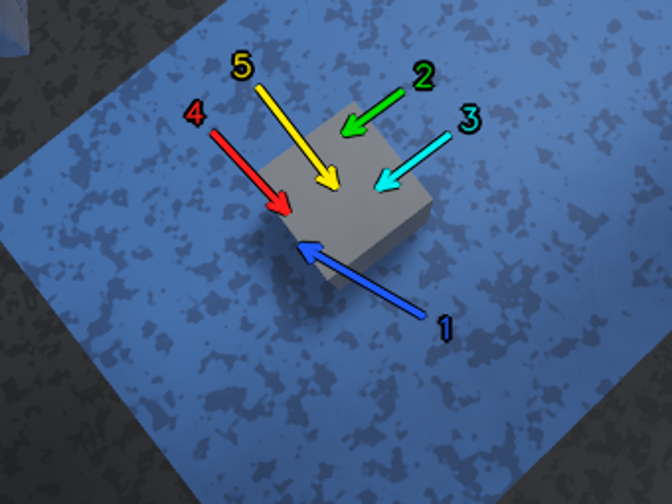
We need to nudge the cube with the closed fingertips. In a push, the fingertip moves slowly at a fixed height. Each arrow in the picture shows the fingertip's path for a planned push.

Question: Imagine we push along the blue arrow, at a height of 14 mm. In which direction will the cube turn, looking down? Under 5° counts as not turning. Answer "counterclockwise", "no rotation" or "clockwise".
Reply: clockwise

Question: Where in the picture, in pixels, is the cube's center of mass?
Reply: [346, 201]

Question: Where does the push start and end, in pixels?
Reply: From [422, 315] to [301, 245]
